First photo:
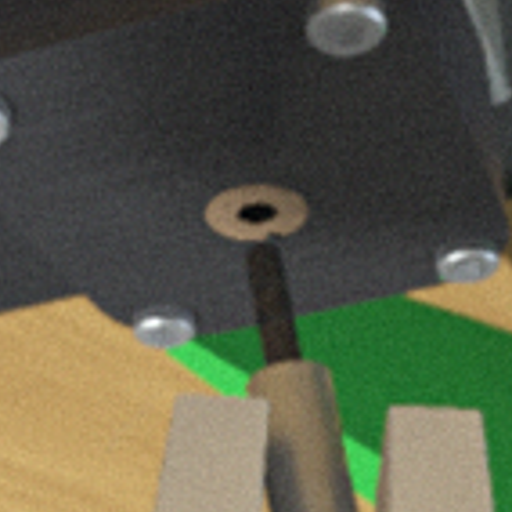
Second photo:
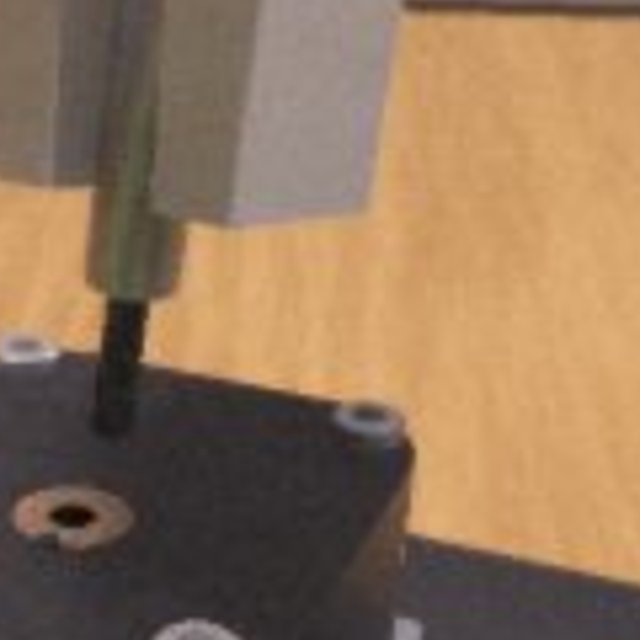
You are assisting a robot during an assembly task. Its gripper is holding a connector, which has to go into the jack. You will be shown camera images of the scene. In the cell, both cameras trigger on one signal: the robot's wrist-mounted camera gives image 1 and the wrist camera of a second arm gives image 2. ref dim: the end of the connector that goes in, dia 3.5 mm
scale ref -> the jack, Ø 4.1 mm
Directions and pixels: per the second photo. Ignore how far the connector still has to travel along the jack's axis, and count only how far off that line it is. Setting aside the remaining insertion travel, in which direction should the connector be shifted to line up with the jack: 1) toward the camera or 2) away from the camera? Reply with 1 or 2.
1
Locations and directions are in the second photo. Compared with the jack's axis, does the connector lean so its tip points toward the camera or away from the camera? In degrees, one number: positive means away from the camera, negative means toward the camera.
5
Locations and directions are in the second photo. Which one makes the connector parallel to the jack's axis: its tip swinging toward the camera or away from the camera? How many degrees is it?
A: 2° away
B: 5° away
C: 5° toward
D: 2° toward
C
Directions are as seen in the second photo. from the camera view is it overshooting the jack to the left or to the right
to the right
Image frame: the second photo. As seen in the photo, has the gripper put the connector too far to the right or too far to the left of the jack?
It has put it too far to the right.
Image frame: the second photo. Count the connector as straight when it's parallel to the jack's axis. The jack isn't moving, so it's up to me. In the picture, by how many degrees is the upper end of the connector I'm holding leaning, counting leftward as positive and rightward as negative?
-5°
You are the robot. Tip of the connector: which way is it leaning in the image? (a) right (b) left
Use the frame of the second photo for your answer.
b
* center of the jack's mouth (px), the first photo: (257, 213)
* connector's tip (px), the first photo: (261, 249)
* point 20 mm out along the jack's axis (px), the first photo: (266, 397)
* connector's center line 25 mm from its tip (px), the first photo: (310, 493)
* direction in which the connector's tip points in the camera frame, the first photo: [-0.20, -0.86, 0.46]
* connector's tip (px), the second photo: (109, 432)
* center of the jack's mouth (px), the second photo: (72, 516)
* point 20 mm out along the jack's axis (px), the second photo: (77, 290)
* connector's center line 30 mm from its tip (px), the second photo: (159, 82)
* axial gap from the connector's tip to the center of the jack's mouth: 6.5 mm
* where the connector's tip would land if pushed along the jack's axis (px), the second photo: (107, 501)
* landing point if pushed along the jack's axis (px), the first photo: (258, 191)
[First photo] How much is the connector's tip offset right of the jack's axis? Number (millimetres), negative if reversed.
0.3
